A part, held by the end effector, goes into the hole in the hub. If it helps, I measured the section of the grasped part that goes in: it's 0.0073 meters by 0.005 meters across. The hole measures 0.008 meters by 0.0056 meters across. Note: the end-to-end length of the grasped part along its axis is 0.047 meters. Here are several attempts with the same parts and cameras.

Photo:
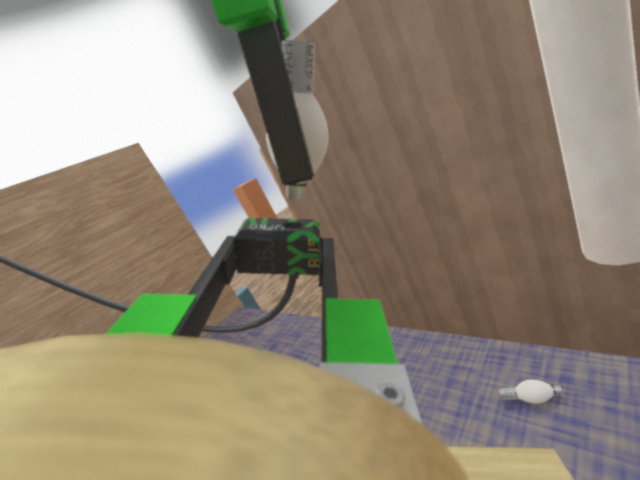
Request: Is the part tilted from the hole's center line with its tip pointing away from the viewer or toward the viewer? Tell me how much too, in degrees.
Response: 3 deg toward
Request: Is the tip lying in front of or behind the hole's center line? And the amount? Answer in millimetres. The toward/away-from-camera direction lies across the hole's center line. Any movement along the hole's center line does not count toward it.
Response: 1.0 mm in front
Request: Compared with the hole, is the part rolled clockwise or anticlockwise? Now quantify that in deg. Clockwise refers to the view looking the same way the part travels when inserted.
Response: 10 deg clockwise
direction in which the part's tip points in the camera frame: [-0.04, 0.91, 0.41]

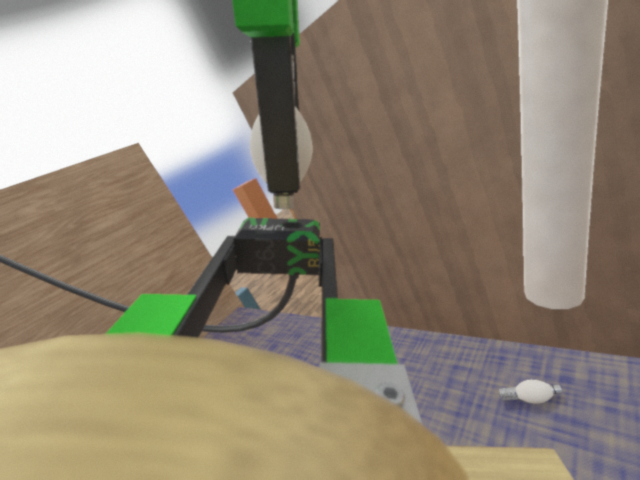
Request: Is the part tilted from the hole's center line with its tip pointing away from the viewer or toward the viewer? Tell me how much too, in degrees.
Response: 6 deg toward
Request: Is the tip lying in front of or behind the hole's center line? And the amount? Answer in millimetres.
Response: 2.2 mm in front
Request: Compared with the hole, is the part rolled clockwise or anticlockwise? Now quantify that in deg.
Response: 1 deg anticlockwise
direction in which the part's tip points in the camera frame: [0.00, 0.93, 0.37]

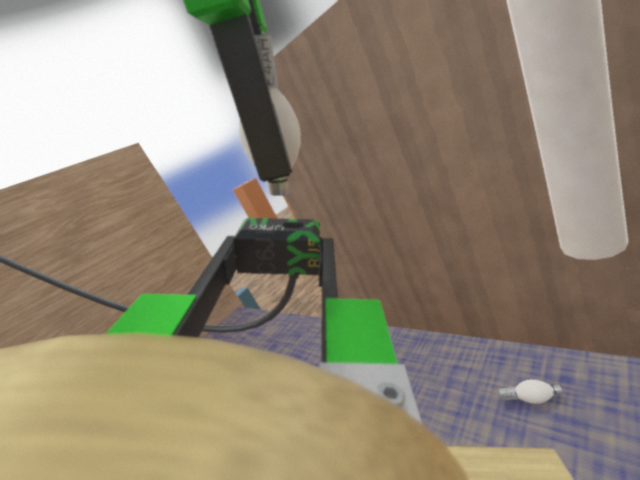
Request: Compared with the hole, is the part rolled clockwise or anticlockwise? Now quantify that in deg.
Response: 19 deg clockwise
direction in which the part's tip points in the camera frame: [0.10, 0.88, 0.46]

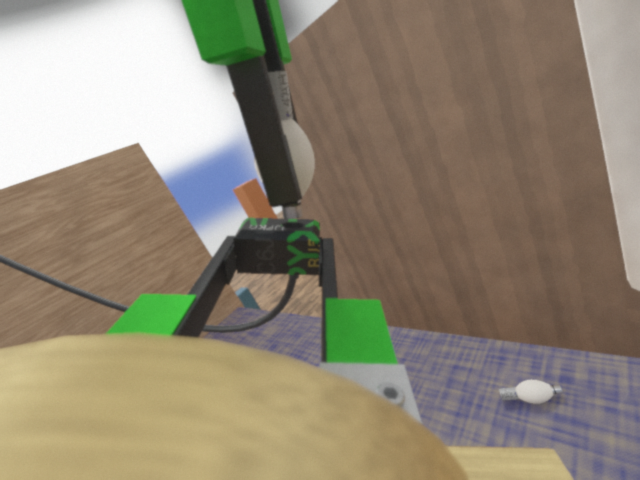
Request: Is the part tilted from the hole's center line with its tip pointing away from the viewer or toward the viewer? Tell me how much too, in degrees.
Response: 1 deg toward
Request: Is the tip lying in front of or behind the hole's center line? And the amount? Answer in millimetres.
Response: 0.0 mm
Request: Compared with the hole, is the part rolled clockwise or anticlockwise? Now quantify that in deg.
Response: 4 deg clockwise
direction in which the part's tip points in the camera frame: [0.11, 0.88, 0.45]

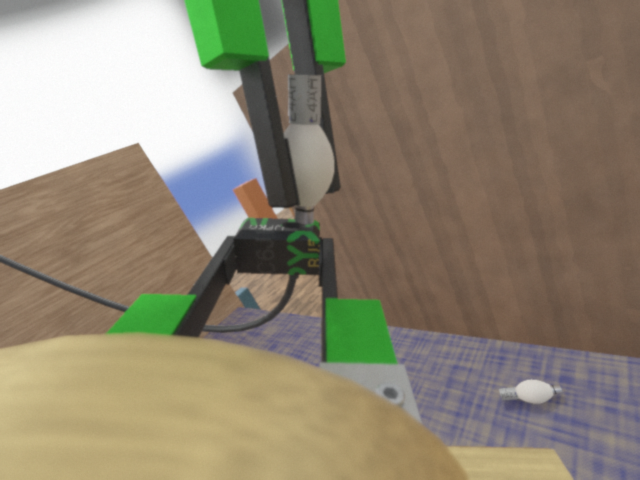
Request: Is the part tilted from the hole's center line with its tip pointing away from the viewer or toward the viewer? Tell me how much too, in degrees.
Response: 0 deg
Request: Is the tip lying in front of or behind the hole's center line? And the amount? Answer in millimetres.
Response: 2.7 mm in front
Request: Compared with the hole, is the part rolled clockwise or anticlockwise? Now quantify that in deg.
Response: 26 deg clockwise
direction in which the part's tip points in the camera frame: [-0.03, 0.89, 0.46]
